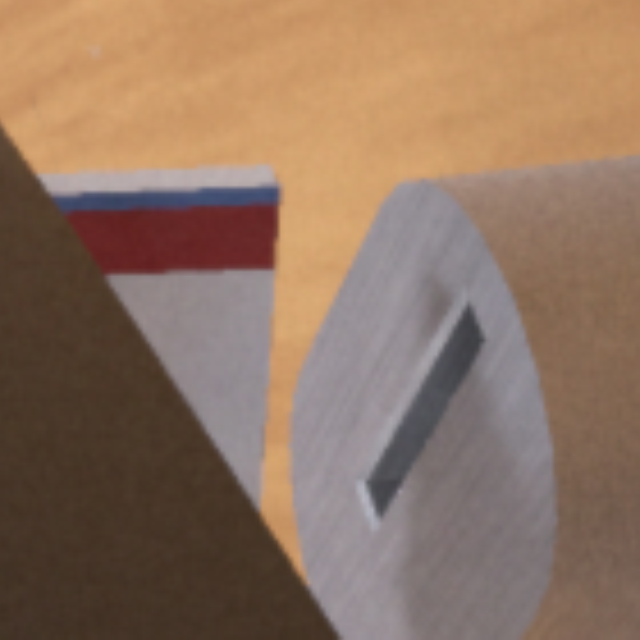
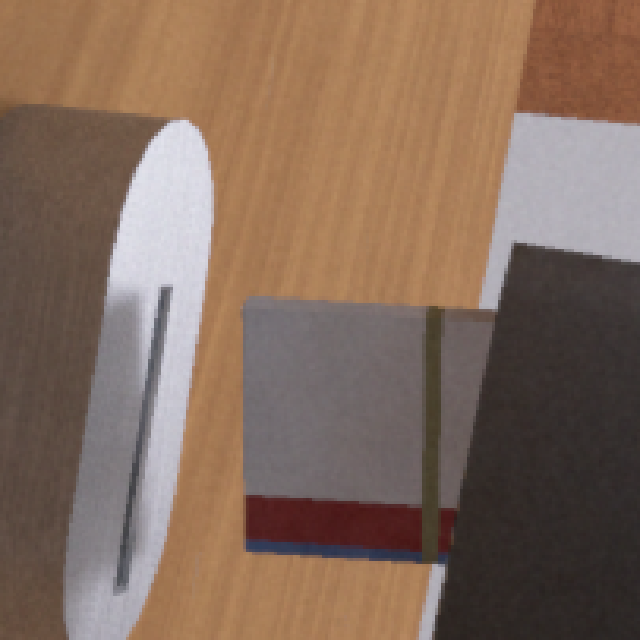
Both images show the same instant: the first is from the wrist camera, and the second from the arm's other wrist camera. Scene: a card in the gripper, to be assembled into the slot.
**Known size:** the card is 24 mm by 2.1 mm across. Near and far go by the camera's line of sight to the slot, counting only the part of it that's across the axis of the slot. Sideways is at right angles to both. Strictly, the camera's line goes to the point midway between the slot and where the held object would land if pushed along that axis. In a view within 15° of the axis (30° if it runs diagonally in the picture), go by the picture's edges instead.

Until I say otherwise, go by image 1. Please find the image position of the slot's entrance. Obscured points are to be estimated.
(416, 415)

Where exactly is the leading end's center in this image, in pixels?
(267, 345)

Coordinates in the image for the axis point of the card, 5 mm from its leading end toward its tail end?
(186, 348)

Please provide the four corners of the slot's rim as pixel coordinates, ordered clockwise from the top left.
(464, 296), (480, 338), (372, 523), (358, 483)

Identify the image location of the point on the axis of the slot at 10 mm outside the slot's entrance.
(256, 435)

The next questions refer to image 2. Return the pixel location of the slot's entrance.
(144, 436)

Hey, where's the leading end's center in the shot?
(245, 424)

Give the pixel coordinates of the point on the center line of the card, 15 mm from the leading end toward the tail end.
(412, 435)

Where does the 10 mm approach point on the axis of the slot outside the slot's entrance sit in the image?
(254, 452)

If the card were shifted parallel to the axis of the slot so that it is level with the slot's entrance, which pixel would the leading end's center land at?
(169, 414)

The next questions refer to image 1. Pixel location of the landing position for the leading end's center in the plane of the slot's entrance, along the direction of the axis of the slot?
(376, 332)

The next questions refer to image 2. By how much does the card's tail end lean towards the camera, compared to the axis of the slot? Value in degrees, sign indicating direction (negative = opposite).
-6

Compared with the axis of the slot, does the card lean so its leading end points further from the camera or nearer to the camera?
Nearer

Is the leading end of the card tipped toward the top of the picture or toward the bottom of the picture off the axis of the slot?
Down

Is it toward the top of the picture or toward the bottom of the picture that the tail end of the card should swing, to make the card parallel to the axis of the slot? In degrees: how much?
4 deg down

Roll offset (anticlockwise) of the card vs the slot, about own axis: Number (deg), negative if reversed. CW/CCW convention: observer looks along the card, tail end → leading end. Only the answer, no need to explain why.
27

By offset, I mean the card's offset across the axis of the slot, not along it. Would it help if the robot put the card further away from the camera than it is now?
No

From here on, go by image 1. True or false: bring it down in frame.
True

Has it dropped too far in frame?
No
